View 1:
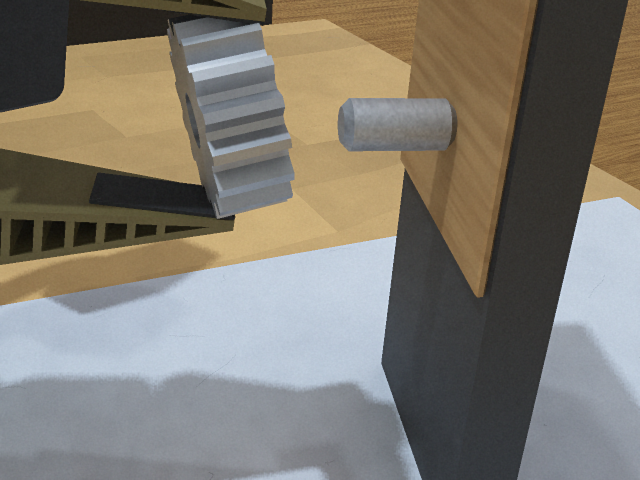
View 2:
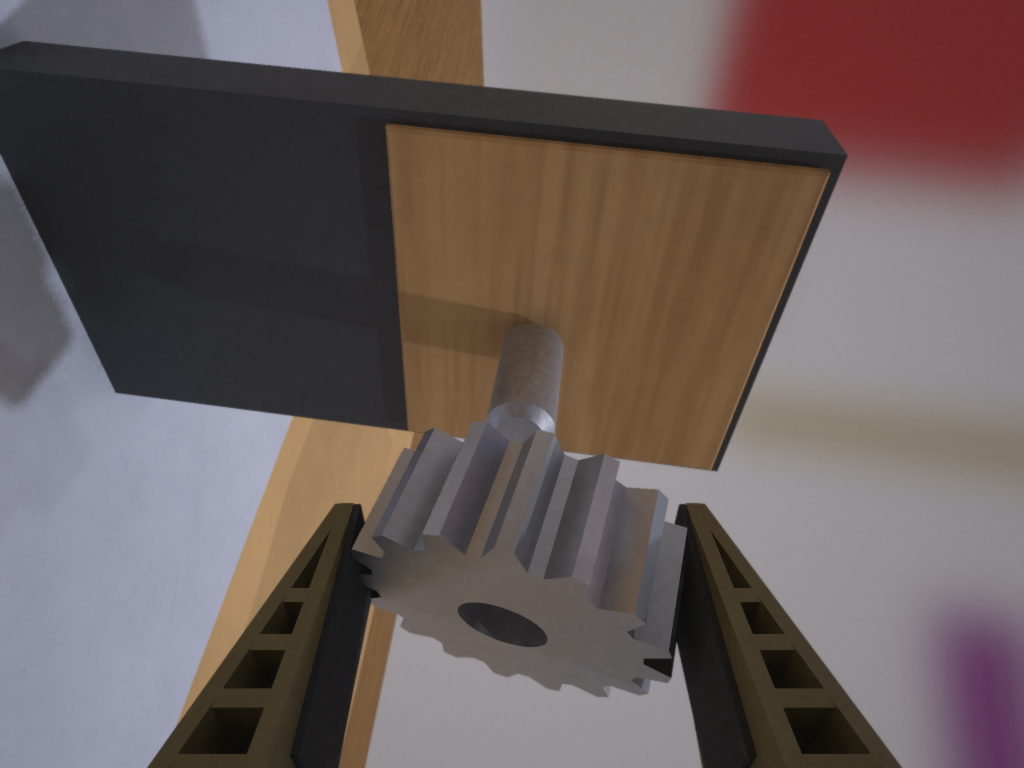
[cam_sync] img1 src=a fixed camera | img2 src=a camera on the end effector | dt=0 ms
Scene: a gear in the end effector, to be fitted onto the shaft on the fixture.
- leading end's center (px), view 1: (264, 104)
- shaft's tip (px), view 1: (341, 124)
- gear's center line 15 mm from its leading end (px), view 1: (202, 118)
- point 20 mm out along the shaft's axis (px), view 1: (258, 125)
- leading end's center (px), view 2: (536, 519)
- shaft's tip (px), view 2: (519, 435)
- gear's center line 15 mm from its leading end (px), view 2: (507, 609)
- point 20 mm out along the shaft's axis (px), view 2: (504, 525)
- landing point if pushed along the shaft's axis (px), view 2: (546, 434)
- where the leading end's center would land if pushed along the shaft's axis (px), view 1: (341, 104)

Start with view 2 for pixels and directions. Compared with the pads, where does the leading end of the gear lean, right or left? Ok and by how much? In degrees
right, 18°

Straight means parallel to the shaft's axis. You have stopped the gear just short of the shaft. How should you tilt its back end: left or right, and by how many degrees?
Right, 10°

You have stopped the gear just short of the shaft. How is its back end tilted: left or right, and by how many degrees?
Left, 10°

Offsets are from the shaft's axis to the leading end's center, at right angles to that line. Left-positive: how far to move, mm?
4.9 mm

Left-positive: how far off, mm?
-4.9 mm

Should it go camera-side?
No.

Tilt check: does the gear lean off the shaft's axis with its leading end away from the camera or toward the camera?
toward
